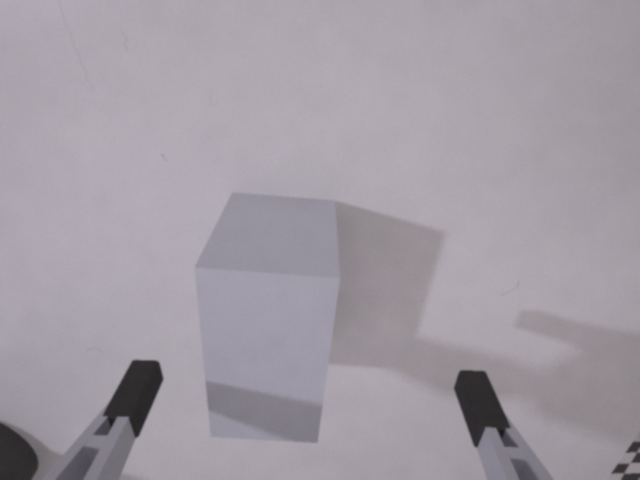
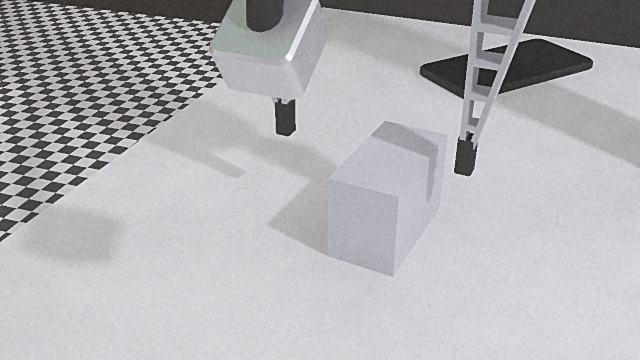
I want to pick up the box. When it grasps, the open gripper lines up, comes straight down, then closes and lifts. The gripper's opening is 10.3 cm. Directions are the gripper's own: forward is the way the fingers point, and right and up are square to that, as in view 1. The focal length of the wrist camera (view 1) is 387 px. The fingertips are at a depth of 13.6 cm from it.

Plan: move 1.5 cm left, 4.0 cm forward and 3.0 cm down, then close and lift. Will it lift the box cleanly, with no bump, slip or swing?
Yes
